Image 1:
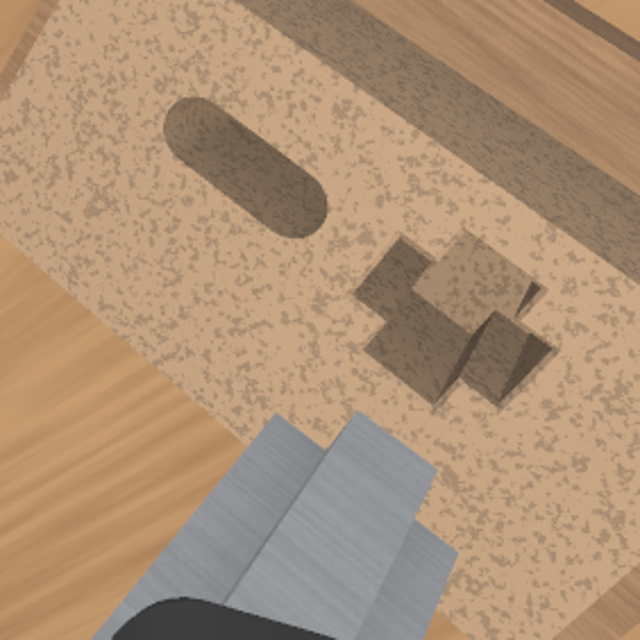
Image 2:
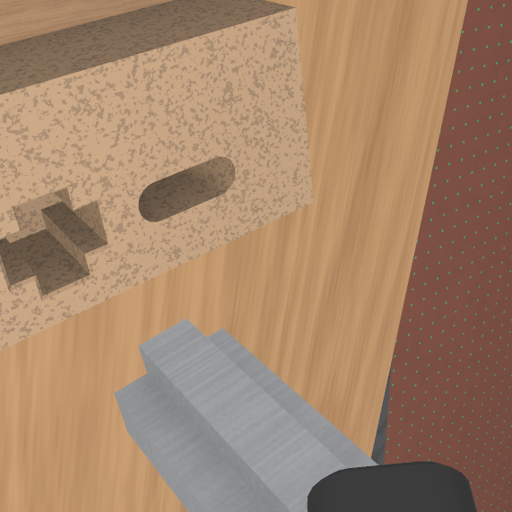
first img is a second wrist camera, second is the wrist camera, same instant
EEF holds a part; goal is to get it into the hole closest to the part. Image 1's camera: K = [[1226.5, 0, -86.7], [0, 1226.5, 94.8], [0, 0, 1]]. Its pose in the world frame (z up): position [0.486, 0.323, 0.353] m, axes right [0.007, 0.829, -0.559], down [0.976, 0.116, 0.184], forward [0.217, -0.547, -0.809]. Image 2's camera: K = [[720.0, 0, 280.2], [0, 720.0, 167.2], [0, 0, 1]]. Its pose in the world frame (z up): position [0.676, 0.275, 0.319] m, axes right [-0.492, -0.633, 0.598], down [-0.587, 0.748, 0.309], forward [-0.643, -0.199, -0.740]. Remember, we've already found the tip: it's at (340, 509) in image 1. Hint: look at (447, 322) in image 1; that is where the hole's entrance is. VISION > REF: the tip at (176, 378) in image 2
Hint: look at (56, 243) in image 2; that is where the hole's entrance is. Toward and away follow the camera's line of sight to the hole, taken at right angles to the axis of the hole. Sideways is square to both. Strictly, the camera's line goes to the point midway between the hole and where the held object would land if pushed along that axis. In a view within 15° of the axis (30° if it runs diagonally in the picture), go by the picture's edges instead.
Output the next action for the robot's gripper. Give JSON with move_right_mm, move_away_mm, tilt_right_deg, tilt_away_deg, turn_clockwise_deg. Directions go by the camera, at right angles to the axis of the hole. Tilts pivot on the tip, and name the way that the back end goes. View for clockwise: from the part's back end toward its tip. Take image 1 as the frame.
{"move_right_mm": -1.0, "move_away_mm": 0.4, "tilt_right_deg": 0, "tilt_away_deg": 0, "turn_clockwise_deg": 3}
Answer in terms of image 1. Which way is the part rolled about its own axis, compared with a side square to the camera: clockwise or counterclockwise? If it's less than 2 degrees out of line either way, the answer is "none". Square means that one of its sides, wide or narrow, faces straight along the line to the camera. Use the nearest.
clockwise
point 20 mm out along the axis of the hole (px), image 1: (420, 365)
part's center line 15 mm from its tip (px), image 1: (303, 570)
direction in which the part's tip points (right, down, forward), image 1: [0.56, -0.18, 0.81]
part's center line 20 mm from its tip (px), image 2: (230, 437)
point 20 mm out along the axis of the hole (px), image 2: (85, 274)
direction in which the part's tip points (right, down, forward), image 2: [-0.60, -0.31, 0.74]
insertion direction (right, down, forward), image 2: [-0.60, -0.31, 0.74]
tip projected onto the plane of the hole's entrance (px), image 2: (53, 247)
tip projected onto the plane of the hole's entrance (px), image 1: (453, 323)
